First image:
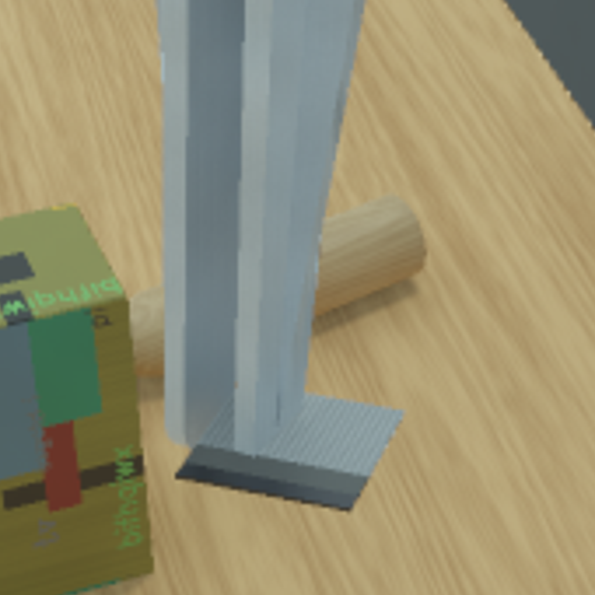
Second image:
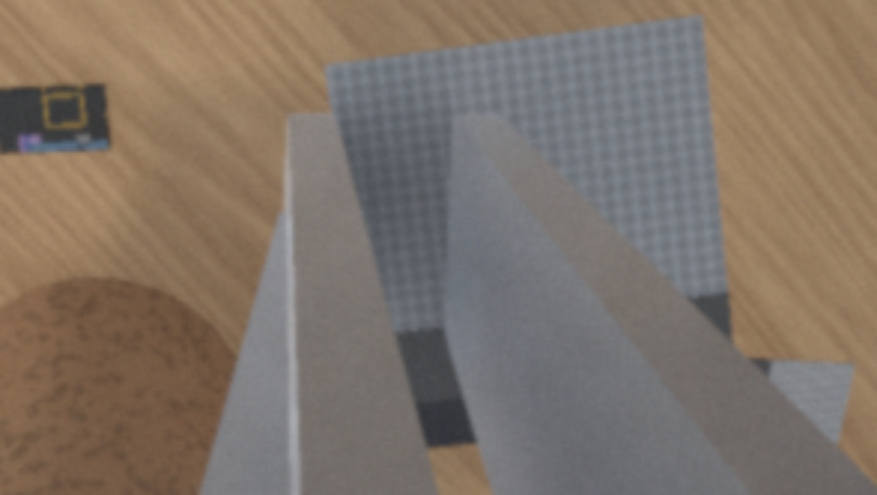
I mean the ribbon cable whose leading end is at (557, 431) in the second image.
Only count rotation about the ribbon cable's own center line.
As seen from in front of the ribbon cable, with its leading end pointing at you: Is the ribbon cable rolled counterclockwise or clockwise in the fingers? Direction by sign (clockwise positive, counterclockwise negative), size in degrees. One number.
-2
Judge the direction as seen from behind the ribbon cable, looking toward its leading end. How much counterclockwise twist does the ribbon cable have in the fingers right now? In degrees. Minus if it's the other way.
-2
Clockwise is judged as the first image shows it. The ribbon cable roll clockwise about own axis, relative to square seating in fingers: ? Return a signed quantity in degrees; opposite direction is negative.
-2
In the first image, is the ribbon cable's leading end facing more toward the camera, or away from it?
Toward
